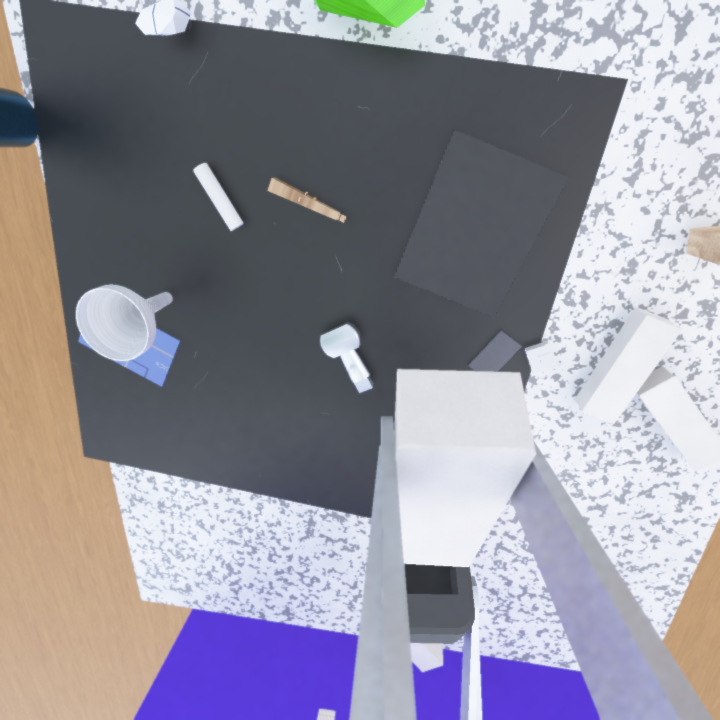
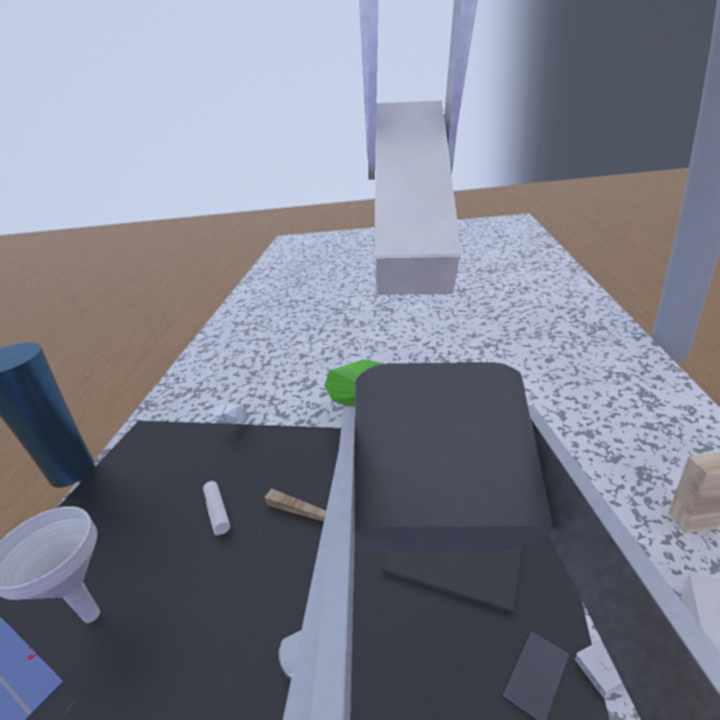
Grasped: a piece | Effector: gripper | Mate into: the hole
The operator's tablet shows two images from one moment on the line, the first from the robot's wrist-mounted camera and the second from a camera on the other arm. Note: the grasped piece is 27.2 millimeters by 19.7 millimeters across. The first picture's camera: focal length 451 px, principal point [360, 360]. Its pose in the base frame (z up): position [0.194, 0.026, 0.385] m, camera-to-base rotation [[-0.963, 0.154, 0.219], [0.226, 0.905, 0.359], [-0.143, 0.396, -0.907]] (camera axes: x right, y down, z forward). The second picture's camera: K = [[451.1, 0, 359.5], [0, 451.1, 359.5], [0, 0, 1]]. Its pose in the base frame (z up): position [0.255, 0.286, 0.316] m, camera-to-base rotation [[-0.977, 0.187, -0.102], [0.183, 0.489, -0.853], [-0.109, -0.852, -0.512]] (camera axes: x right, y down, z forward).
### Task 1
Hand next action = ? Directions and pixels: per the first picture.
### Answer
Roll the piece 2.0° counterclockwise, as seen from its rear end. Then slide it straight in.
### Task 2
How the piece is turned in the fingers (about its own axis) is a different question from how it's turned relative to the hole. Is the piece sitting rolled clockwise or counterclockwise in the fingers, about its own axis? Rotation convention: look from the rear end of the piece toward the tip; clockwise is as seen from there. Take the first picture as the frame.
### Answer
clockwise
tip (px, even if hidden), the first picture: [427, 536]
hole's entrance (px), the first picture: [422, 566]
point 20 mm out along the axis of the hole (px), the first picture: [424, 554]
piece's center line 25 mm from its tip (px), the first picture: [434, 511]
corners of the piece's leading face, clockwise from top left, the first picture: [392, 509], [462, 512], [466, 565], [391, 561]
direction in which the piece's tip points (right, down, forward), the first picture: [0.03, 0.62, 0.78]
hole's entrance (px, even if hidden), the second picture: [427, 402]
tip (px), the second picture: [416, 276]
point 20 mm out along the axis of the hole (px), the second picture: [422, 342]
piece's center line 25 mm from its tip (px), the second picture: [413, 224]
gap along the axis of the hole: 45.6 mm
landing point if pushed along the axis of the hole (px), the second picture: [426, 402]
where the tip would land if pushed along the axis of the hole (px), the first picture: [421, 566]
